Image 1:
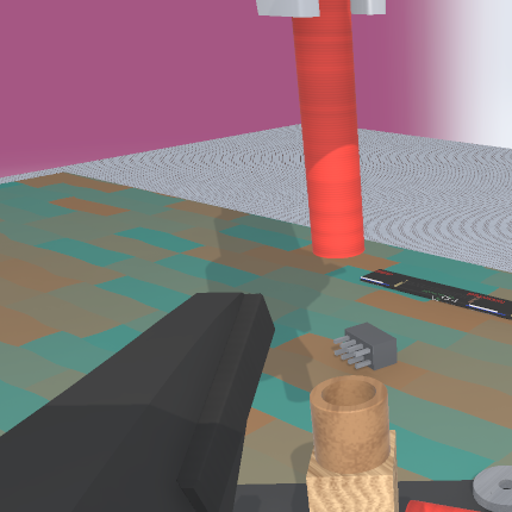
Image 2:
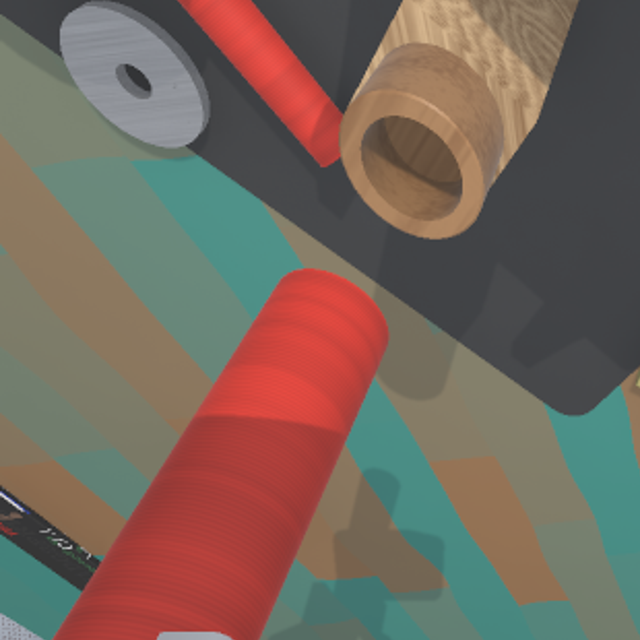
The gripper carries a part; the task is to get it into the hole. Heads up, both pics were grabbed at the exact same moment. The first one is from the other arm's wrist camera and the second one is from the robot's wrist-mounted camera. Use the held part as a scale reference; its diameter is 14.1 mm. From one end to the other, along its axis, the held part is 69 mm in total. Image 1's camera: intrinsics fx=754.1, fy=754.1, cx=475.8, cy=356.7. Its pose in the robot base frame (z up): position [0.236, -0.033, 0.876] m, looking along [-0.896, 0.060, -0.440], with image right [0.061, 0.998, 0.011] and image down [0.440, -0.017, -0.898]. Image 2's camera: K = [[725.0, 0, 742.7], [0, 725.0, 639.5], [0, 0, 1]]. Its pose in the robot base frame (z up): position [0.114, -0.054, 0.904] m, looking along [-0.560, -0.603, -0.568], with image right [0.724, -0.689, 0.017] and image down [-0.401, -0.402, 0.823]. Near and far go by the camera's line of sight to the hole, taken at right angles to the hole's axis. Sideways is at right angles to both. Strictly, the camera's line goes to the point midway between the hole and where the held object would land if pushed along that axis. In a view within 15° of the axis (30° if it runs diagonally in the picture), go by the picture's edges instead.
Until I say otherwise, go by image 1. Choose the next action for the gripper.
It's lined up and straight, so slide it straight in.
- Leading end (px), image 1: [338, 250]
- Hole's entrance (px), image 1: [348, 392]
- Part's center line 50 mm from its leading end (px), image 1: [324, 54]
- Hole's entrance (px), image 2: [412, 171]
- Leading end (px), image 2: [333, 319]
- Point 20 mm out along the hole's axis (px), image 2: [381, 229]
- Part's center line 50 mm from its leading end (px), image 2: [178, 612]
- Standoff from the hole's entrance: 44 mm
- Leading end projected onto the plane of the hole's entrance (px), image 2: [412, 171]
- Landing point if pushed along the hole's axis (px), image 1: [349, 392]
